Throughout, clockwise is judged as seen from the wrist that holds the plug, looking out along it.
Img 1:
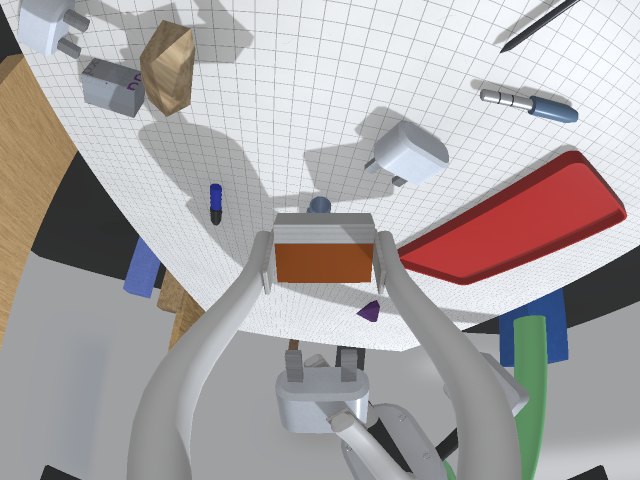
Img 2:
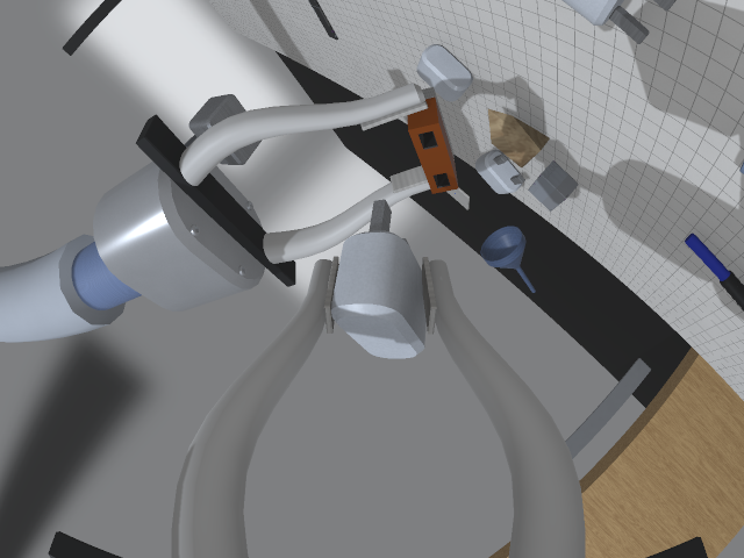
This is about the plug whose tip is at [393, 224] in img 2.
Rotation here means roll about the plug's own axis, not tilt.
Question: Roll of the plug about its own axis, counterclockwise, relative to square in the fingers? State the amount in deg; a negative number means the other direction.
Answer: 20
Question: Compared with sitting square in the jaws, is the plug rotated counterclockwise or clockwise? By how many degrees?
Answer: Counterclockwise, 20°
